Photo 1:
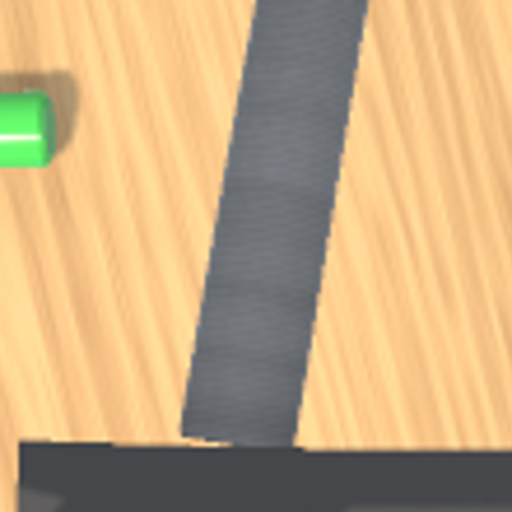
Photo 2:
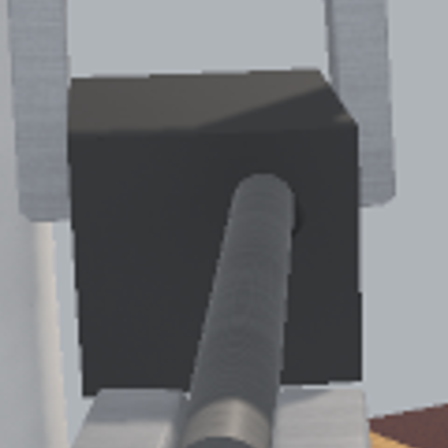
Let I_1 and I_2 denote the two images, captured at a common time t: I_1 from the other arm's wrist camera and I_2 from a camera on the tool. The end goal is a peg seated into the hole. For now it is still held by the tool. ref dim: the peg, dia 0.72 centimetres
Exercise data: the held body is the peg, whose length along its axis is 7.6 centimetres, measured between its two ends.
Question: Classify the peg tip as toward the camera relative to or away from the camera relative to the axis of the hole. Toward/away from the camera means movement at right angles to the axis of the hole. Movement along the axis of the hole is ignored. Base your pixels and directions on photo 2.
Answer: toward

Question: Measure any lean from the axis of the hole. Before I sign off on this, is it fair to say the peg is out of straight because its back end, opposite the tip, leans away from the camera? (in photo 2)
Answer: No

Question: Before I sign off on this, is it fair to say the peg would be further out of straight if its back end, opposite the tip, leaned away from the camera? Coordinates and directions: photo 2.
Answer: No

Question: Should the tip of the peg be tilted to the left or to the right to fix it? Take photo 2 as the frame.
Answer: The tip should be tilted to the left.

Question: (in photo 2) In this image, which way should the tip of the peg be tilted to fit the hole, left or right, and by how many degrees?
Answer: Left, 7 degrees
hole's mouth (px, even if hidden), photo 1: (221, 458)
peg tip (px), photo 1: (235, 445)
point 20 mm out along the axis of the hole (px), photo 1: (229, 147)
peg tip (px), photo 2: (263, 202)
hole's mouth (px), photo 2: (272, 214)
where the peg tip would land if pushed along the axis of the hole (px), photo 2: (262, 201)
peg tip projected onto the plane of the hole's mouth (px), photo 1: (235, 456)
